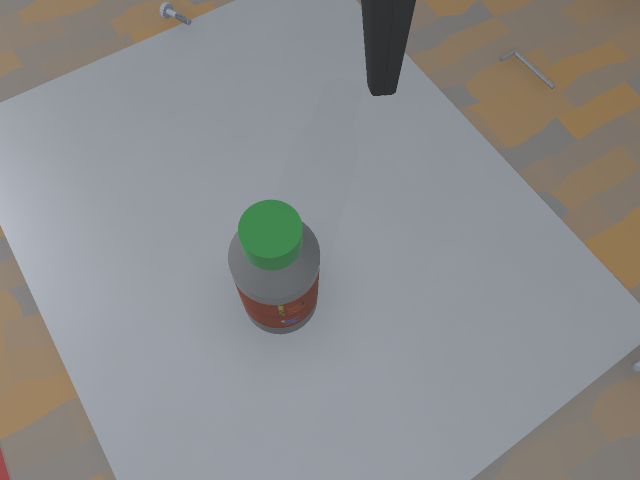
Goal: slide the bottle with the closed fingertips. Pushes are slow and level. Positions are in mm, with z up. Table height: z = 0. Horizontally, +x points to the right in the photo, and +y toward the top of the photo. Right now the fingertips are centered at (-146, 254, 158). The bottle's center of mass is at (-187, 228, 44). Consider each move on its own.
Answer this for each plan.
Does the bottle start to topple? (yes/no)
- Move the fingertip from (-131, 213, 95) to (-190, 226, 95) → yes
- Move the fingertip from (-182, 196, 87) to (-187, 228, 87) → yes
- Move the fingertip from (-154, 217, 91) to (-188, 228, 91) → yes
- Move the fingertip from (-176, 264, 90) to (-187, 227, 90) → yes
